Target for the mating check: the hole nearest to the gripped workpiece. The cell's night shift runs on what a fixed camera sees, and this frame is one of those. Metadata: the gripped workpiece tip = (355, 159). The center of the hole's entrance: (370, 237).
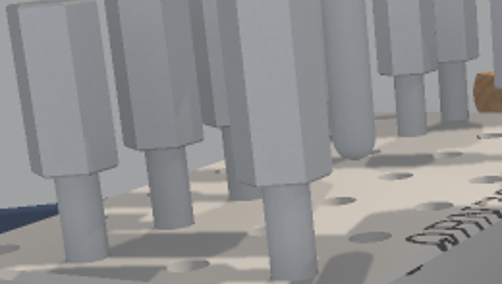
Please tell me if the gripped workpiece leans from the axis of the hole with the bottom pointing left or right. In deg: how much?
0°
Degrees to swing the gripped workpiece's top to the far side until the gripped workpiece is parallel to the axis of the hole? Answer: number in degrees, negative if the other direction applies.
-3
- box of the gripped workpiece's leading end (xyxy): [346, 158, 365, 161]
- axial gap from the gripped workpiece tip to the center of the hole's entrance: 13.7 mm
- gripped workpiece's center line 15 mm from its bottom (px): (348, 74)
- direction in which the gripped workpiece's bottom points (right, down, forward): [0.07, 0.97, 0.22]
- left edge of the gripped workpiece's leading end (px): (346, 160)
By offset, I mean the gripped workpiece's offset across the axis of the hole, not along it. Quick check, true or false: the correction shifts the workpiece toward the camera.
True
